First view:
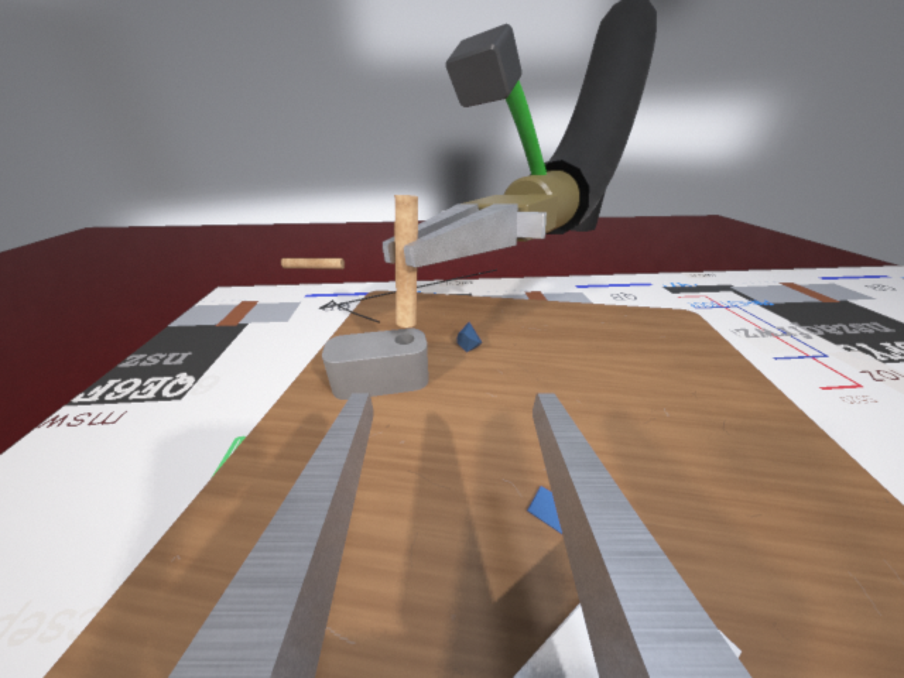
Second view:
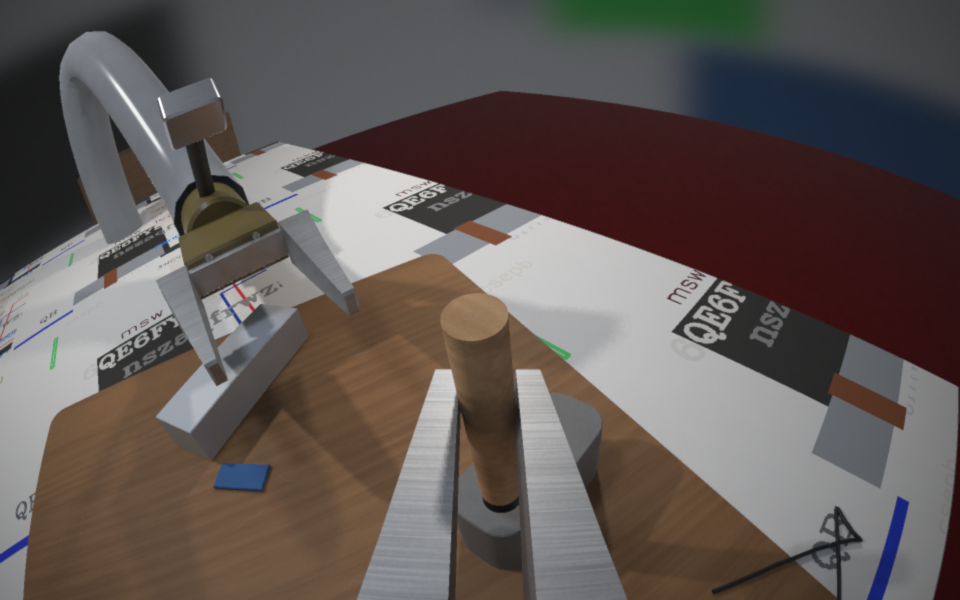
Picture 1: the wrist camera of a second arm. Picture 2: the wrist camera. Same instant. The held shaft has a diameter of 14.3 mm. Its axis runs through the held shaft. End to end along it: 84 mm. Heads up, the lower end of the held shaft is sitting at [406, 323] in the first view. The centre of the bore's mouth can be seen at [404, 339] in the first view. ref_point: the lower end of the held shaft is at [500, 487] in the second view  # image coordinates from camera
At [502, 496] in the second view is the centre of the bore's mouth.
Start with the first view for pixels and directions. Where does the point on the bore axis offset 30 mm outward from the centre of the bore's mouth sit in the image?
[400, 302]

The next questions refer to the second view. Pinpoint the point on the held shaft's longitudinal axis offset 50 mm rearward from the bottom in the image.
[488, 408]

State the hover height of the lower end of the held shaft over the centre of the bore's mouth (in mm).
12.2 mm

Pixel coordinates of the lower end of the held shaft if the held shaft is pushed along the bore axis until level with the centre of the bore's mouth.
[502, 503]

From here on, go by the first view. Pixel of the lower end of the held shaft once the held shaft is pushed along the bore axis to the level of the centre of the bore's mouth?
[407, 337]

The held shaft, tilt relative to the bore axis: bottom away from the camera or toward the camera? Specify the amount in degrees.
toward, 5 degrees

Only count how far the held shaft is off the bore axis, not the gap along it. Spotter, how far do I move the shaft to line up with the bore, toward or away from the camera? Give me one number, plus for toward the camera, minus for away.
+2.4 mm

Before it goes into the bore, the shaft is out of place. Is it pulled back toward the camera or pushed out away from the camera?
Pushed out

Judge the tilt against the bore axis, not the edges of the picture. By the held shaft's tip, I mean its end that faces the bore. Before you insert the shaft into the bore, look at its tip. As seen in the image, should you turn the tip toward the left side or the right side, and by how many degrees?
The right side, 5 degrees

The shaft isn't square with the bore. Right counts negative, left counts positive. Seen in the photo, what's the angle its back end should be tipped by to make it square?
5°

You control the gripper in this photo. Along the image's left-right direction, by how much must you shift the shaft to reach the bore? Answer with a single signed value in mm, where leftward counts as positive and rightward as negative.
+2.4 mm

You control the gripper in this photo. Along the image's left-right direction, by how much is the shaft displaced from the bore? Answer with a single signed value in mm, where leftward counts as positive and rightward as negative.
-2.4 mm
